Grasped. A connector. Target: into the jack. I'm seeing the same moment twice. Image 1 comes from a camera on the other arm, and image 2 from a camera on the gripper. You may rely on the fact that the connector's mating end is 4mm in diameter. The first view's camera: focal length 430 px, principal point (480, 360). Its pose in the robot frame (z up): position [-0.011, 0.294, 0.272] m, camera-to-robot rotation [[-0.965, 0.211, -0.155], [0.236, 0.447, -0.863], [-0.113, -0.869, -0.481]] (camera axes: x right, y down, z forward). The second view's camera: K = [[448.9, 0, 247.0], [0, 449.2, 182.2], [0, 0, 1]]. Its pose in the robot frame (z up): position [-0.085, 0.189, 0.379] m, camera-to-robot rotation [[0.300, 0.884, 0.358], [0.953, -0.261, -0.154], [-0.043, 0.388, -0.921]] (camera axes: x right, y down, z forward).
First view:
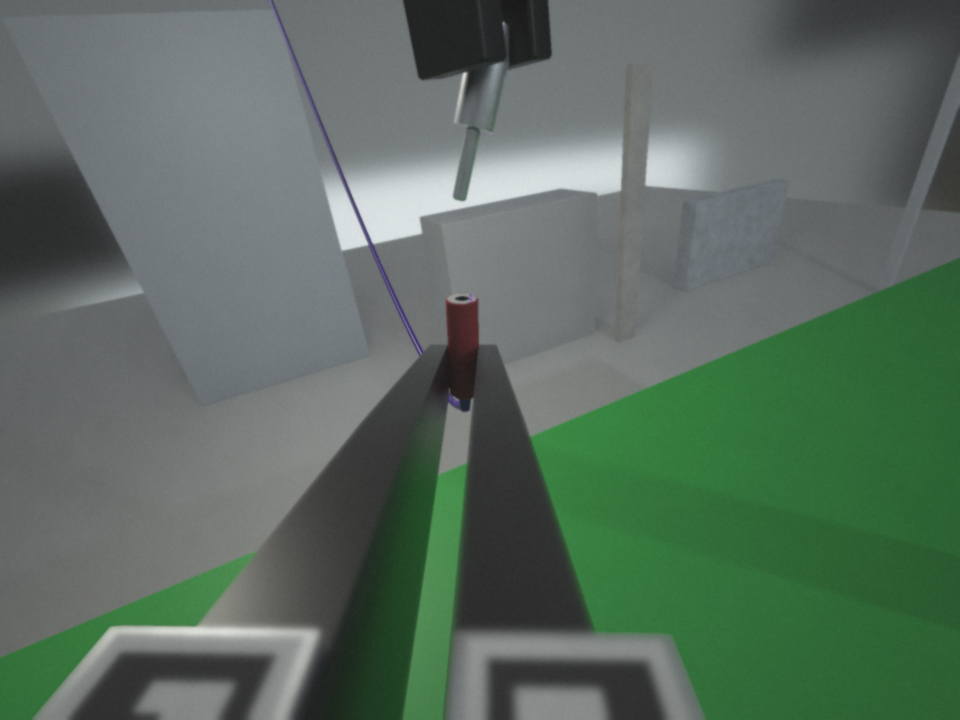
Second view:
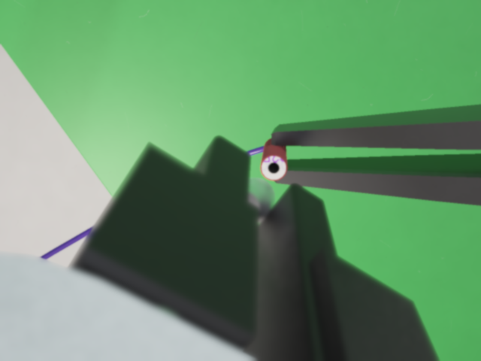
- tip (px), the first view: (458, 200)
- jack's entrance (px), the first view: (461, 298)
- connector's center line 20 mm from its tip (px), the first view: (475, 119)
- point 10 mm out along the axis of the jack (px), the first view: (460, 265)
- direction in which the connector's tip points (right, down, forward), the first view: [-0.23, 0.88, 0.41]
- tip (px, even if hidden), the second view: (262, 192)
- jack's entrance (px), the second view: (273, 168)
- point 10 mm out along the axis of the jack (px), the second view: (273, 175)
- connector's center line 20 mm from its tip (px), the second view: (254, 198)
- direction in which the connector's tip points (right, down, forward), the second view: [0.13, -0.05, 0.99]
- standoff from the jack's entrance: 27.3 mm
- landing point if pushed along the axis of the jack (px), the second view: (265, 168)
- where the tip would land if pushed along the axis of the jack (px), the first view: (461, 295)
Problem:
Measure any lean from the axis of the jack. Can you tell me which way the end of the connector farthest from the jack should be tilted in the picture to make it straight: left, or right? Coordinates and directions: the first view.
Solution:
Left
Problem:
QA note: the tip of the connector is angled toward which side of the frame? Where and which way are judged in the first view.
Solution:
Left
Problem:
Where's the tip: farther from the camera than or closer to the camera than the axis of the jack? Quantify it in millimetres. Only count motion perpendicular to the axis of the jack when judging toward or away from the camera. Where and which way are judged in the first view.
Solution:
3.1 mm farther
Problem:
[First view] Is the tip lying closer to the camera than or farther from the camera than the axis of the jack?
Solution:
farther
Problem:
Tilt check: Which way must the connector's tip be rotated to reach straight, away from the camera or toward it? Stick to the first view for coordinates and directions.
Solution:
The tip must be rotated 2° away from the camera.
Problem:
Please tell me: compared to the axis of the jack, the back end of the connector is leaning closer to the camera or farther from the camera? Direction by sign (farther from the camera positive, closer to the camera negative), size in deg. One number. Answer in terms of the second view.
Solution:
-13
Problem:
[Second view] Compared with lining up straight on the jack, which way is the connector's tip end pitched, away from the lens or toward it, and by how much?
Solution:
Away from the lens, 13°
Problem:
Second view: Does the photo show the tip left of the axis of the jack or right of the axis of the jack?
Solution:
left
